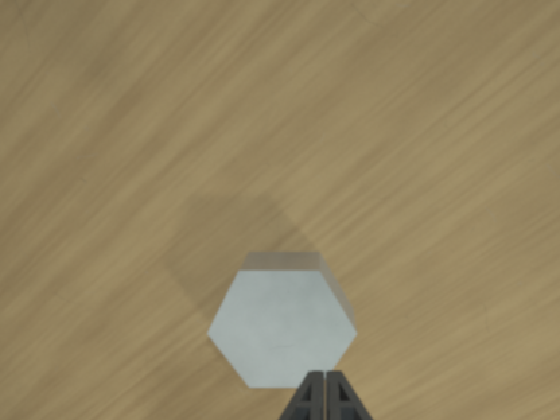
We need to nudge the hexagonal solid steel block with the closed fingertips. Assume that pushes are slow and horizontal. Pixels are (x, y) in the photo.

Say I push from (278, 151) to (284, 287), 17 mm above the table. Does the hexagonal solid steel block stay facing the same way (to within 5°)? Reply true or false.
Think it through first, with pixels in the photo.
In the photo, it goes mostly down.
The center of mass is at (284, 320). Projected to the push's height, it's at (283, 324).
The push's line passes through the center of mass.
Pushing down, through the center of mass, slides it with almost no turn.
Answer: true
